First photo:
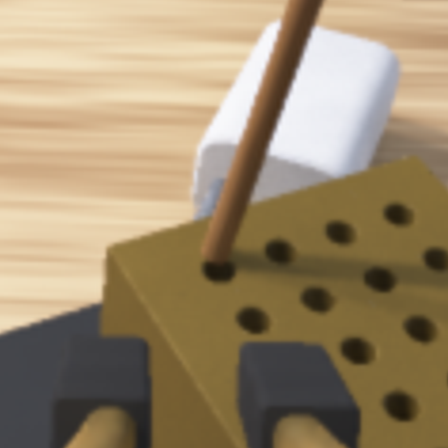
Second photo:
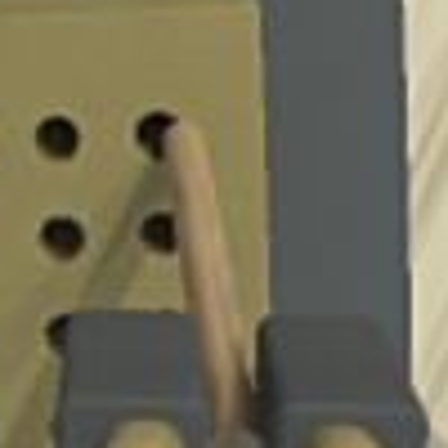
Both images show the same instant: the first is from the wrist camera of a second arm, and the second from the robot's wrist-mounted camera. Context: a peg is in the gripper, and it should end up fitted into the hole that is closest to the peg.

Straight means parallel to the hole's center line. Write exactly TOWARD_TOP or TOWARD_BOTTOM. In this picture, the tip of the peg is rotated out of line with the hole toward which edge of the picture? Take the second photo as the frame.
TOWARD_TOP
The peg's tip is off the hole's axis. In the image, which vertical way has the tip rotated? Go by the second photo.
Up
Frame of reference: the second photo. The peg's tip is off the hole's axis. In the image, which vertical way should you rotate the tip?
Down
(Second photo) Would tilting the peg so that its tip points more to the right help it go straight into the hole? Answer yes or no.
yes
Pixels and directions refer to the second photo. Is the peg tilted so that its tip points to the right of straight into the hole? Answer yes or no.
no
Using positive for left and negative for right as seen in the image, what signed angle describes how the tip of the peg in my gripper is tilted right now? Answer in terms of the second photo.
2°
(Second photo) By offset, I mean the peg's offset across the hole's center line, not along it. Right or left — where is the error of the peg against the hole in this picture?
Right
